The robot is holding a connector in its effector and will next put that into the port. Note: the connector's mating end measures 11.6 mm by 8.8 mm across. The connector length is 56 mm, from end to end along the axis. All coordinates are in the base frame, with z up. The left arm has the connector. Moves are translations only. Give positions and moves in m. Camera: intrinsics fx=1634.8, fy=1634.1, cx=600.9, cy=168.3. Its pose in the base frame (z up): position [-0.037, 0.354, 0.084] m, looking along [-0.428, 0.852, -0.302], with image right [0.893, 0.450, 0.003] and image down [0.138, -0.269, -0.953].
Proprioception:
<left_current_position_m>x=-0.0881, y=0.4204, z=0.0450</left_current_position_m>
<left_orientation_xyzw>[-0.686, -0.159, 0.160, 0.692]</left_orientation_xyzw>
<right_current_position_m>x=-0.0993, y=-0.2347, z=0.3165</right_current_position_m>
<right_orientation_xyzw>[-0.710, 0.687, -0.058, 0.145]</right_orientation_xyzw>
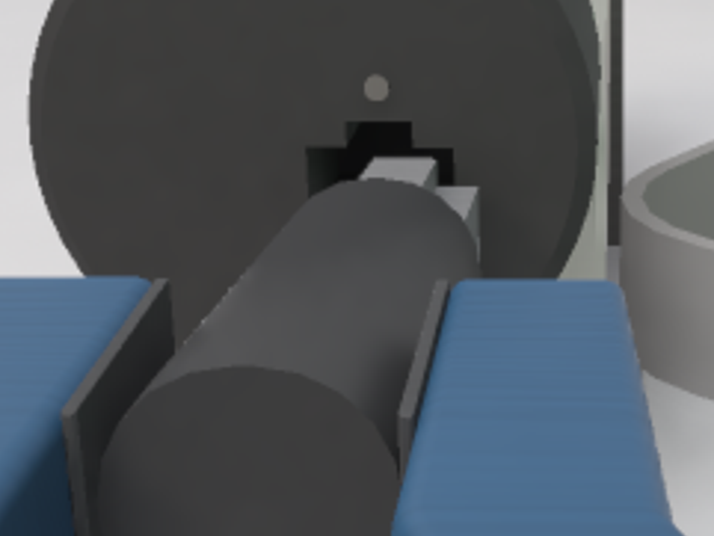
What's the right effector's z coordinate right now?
0.3165 m
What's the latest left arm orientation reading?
[-0.686, -0.159, 0.160, 0.692]
